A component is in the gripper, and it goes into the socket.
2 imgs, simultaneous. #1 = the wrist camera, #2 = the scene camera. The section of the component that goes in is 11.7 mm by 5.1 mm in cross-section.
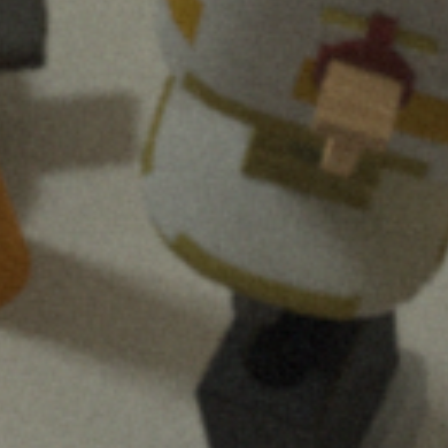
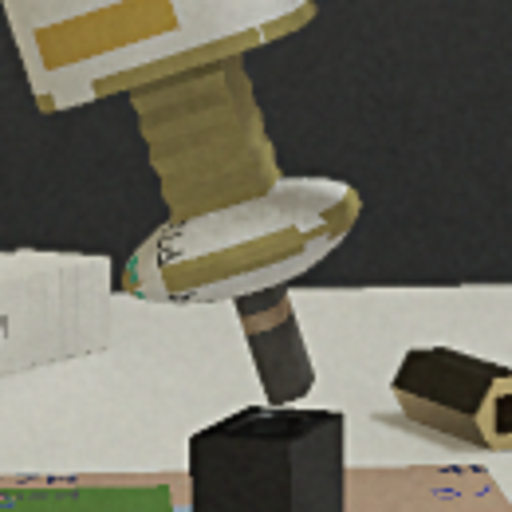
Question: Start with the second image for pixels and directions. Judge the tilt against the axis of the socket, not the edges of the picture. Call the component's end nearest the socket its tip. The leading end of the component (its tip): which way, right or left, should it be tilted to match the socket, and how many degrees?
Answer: Left, 18°
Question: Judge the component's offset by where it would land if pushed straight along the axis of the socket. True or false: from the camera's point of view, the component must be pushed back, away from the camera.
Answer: True
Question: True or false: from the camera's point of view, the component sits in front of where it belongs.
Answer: True
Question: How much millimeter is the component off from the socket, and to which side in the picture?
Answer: 3.0 mm to the right
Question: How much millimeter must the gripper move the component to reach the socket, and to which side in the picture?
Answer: 3.0 mm to the left
